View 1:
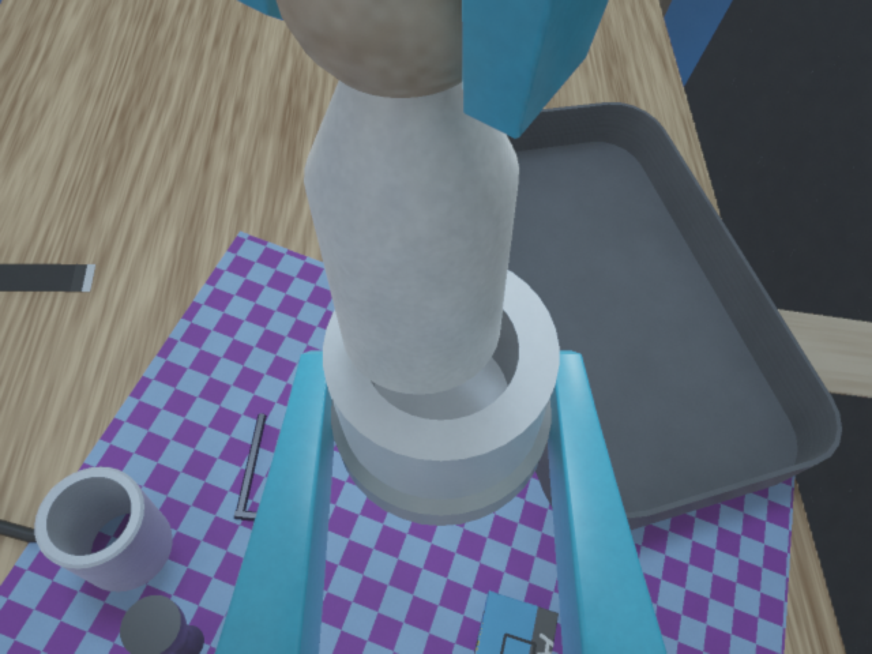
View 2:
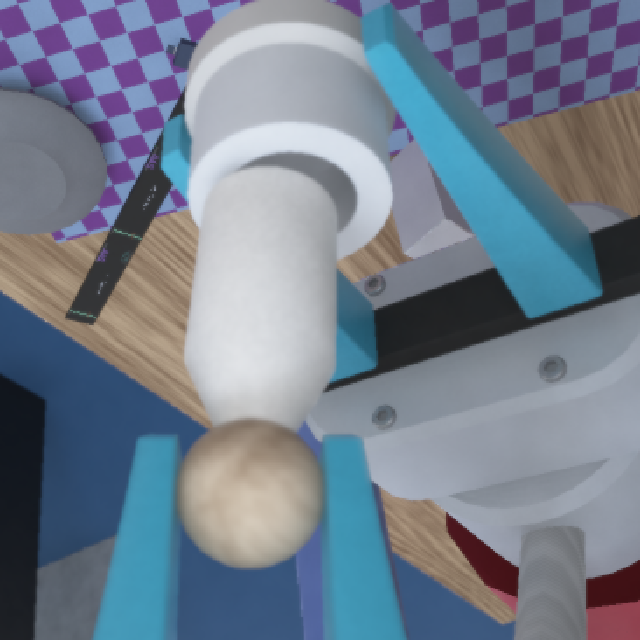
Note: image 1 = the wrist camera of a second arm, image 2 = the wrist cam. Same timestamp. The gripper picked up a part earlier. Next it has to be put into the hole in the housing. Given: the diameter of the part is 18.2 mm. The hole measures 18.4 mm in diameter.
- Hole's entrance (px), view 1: (441, 346)
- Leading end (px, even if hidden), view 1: (421, 326)
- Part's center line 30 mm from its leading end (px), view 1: (408, 113)
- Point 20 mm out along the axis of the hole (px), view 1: (441, 242)
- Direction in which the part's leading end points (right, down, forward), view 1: [0.01, 0.55, 0.84]
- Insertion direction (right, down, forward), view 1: [0.00, 0.50, 0.87]
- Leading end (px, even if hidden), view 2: (270, 216)
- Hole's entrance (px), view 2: (290, 203)
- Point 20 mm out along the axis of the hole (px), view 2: (289, 322)
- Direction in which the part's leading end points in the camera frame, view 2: [0.04, -0.85, 0.53]
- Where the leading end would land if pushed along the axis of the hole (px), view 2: (270, 203)
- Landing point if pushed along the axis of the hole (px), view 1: (421, 336)

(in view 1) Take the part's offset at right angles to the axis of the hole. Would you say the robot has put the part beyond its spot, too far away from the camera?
Yes

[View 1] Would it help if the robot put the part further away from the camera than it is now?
No

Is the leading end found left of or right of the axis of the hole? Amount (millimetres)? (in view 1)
Left, 2.3 mm

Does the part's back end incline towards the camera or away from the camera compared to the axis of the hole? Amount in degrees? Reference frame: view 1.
Away, 3.2°

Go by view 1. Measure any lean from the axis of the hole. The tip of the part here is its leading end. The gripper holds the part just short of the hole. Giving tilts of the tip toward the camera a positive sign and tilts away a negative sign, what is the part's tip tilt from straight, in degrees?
+3.2°

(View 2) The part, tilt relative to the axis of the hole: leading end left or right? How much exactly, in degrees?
Right, 2.1°
